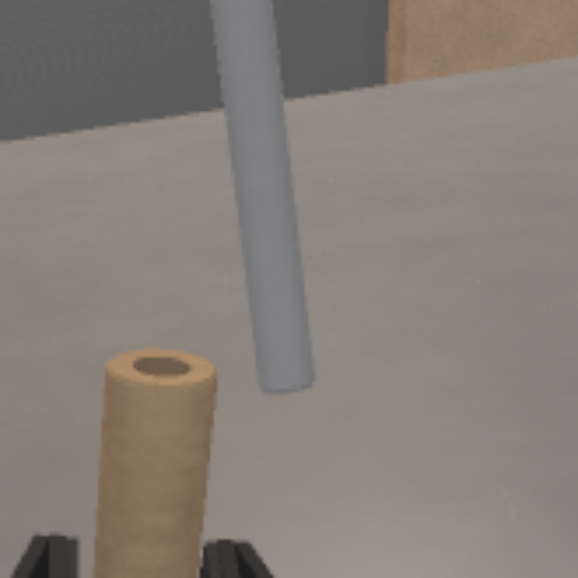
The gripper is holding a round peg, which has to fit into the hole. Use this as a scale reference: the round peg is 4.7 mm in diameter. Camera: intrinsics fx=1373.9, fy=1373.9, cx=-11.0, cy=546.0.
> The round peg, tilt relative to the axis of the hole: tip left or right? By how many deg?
13 deg right
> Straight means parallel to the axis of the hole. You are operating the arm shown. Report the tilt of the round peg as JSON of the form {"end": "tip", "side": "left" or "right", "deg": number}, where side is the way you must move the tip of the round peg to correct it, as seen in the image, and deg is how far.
{"end": "tip", "side": "left", "deg": 13}
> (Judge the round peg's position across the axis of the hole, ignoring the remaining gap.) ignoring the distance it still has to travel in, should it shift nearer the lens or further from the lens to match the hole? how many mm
further from the lens, 13 mm
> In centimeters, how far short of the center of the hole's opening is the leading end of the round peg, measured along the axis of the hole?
0.3 cm
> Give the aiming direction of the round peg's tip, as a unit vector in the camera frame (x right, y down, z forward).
[0.17, 0.96, 0.23]
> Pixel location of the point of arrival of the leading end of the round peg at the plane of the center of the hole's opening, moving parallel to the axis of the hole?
(282, 428)
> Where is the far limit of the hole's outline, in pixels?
(163, 356)
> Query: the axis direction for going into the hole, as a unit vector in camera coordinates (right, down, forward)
[-0.02, 0.89, 0.46]
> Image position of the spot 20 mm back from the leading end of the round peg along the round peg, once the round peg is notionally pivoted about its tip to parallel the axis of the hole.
(318, 145)
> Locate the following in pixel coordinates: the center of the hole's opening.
(161, 366)
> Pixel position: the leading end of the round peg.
(287, 389)
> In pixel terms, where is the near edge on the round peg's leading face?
(287, 393)
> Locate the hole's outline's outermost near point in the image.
(159, 376)
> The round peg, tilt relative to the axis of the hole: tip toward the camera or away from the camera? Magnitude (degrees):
12 deg toward
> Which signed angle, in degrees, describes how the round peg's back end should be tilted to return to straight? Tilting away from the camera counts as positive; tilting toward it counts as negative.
-12°
